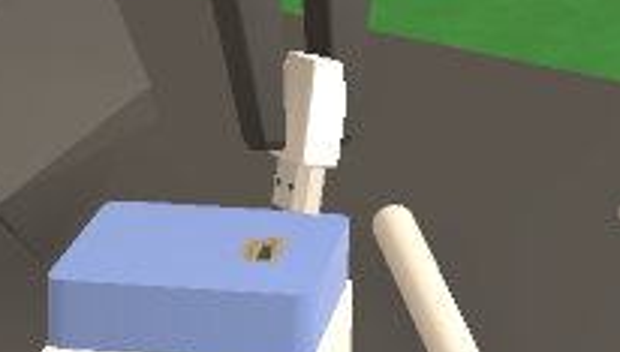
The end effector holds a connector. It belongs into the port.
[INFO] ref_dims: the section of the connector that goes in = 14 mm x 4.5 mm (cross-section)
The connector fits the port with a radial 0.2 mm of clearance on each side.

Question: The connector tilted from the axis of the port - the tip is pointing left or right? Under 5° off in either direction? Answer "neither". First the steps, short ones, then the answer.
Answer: Tip at [292, 209]
20 mm back along its center line: [308, 100]
If it were straight, that would be at [295, 101]
The difference has a component of 12.8 px right
At about 5.54 px/mm, that's 12.8 / 5.54 = 2.3 mm
Its rear end leans asin(2.3 / 20) = 7° that way, so its tip points left
So: Left
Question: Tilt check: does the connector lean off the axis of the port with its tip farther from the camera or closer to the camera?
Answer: Closer
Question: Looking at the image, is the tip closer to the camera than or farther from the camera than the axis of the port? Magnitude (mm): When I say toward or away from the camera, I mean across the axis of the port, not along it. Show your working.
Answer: Tip at [292, 209], port at [262, 248]
Gap along the axis ≈ 6.5 mm
Pushed straight in, it lands at [291, 243]
Its miss has a component of 5.7 px farther from the camera
Scale that way ≈ 1.55 px/mm
Offset = 5.7 / 1.55 = 3.7 mm
So: 3.7 mm farther
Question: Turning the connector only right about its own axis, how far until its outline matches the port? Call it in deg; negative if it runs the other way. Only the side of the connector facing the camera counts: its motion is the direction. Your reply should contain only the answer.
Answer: -29
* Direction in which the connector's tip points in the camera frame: [-0.14, 0.99, 0.00]
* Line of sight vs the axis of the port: 74°
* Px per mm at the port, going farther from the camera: 1.6
